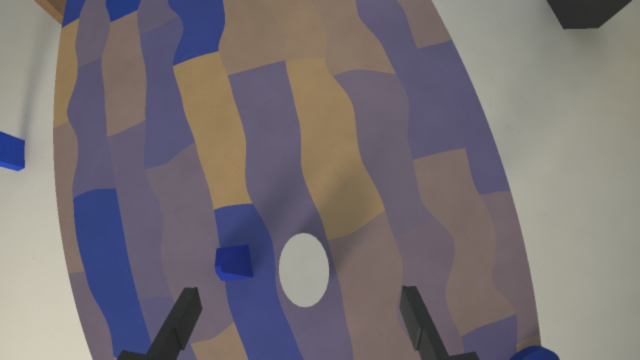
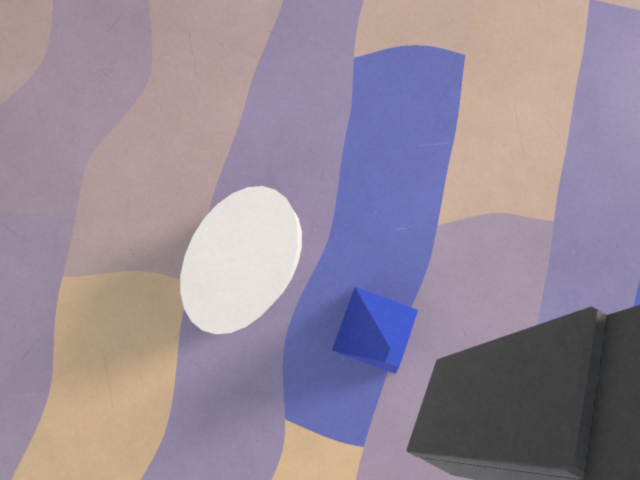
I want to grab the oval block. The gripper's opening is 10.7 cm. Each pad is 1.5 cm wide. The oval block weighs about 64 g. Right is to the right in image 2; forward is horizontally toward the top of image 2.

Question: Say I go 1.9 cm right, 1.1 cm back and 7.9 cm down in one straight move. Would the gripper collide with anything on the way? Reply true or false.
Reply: false
